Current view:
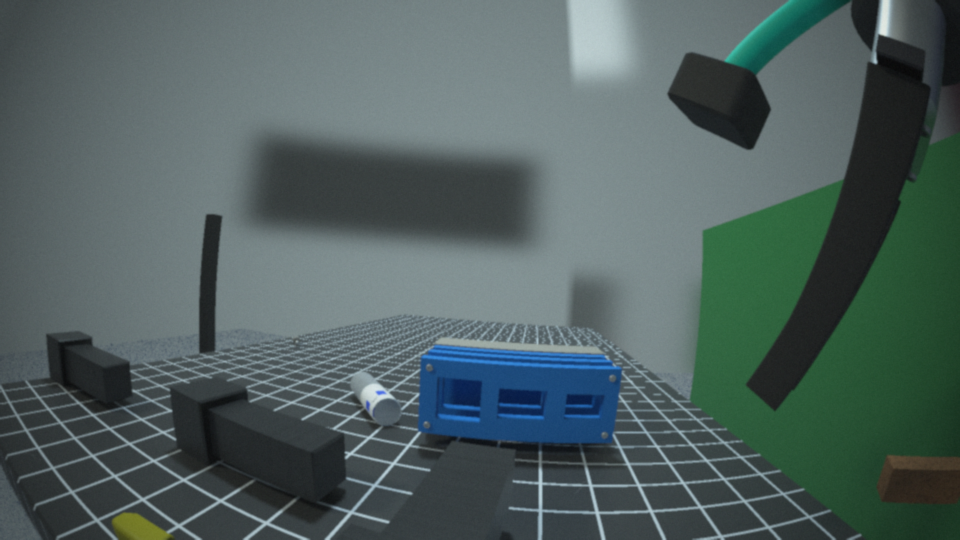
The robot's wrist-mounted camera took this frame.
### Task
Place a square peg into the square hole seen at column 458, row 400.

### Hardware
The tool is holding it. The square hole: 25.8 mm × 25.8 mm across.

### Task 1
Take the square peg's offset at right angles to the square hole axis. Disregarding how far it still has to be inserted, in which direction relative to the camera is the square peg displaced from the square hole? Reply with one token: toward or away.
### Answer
away

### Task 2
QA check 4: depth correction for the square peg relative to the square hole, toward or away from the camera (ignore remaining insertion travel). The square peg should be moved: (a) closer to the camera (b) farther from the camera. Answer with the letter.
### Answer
a

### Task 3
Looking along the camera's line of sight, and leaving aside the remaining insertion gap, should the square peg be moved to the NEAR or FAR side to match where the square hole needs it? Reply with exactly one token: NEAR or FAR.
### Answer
NEAR

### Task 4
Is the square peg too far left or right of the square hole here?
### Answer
right

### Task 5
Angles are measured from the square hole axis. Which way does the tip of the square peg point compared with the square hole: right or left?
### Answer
Right

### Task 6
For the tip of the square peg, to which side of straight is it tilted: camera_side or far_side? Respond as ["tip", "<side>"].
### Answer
["tip", "camera_side"]

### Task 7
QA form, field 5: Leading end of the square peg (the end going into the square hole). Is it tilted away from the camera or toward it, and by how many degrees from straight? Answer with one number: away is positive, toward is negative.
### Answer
-3°

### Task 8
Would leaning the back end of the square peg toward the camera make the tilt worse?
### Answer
No
